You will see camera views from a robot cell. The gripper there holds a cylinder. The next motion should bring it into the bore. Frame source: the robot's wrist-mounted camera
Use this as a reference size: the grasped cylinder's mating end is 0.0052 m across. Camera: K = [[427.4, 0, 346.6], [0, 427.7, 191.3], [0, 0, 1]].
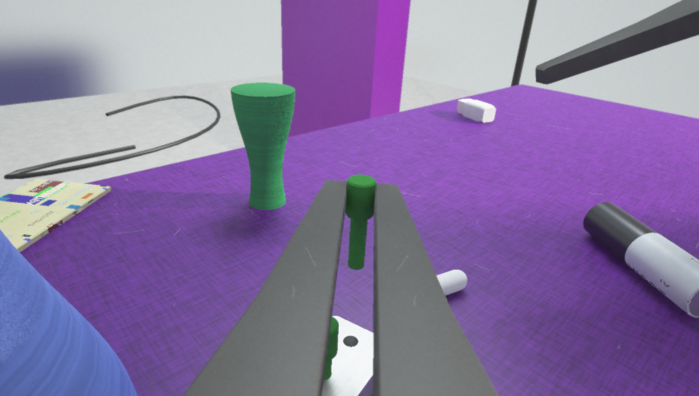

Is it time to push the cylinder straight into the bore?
Yes. It's lined up and straight, so guide it straight in.

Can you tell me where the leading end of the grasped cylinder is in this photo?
(356, 265)

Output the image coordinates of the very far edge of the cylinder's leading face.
(356, 260)

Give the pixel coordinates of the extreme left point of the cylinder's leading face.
(347, 264)

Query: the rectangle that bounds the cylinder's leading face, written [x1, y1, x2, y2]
[347, 260, 364, 270]

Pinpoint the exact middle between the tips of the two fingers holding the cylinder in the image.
(361, 190)

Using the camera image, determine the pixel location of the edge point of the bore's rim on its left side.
(342, 340)

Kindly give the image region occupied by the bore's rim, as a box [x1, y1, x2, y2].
[342, 335, 358, 347]

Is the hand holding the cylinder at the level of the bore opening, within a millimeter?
no

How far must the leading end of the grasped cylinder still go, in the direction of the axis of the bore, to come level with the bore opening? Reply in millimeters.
32 mm

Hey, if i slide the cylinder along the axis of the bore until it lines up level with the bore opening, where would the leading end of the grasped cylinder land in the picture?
(350, 341)

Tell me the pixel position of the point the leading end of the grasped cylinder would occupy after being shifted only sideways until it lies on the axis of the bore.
(355, 265)

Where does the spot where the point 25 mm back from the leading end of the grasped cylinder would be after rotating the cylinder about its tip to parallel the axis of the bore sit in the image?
(360, 194)
